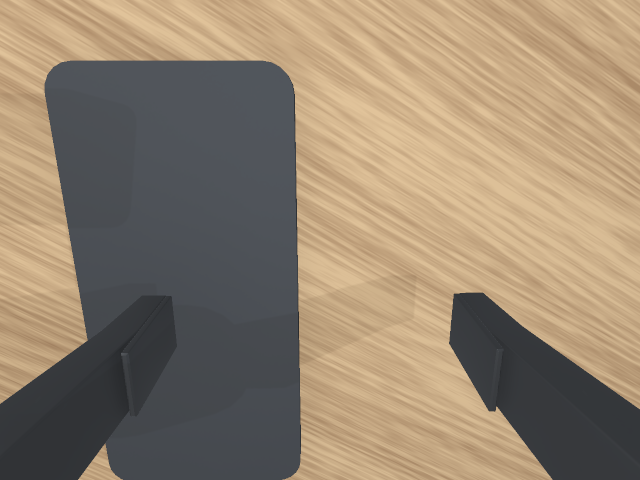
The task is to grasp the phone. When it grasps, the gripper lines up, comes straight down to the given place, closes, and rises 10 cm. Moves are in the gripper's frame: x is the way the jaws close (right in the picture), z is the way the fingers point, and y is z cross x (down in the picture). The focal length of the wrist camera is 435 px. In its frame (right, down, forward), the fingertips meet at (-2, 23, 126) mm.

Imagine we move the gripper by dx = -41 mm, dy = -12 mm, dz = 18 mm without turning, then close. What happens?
It's held firmly, and lifts cleanly.

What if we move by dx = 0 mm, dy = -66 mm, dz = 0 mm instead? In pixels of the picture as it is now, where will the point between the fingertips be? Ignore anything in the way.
(311, 78)

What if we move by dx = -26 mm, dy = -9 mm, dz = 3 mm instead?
(222, 287)

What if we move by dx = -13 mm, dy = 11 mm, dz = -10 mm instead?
(268, 373)

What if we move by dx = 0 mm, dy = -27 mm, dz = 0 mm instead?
(312, 229)

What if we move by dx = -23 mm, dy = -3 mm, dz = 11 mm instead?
(240, 295)

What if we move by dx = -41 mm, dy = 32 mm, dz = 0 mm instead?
(181, 414)
